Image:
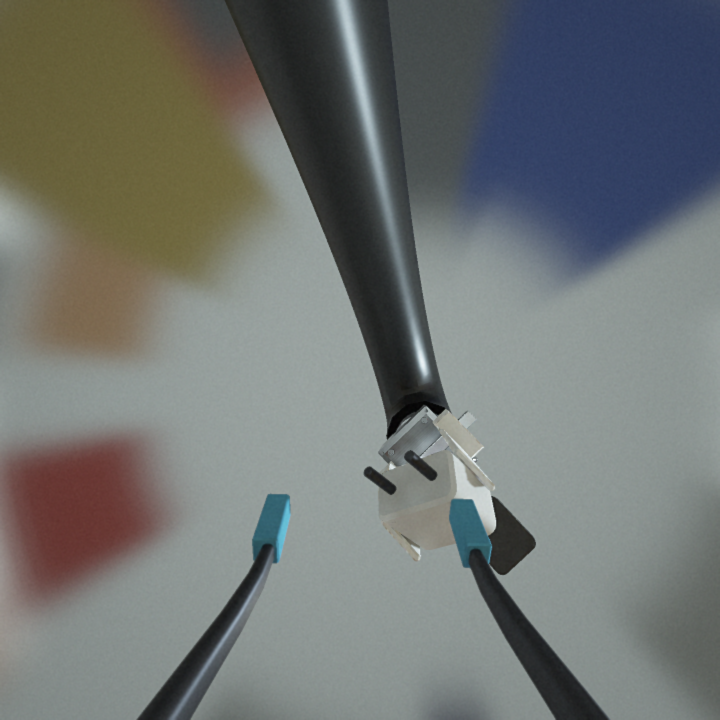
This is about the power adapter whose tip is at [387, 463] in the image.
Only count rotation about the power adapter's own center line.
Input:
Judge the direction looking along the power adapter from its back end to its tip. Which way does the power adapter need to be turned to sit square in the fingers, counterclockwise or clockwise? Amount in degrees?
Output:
clockwise, 29°
